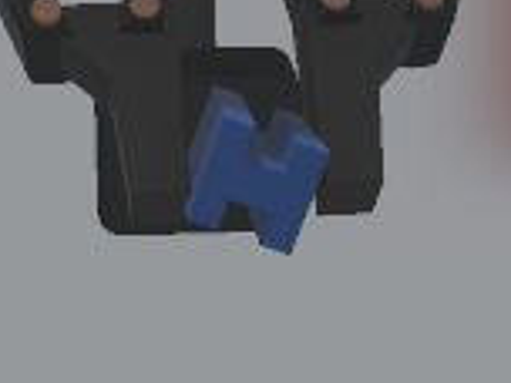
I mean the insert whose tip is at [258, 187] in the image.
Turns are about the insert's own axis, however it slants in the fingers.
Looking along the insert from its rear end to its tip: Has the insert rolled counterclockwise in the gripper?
Yes

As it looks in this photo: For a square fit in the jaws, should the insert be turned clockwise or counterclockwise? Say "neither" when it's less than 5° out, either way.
Counterclockwise

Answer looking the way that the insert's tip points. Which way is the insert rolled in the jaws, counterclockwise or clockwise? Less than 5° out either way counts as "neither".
Counterclockwise
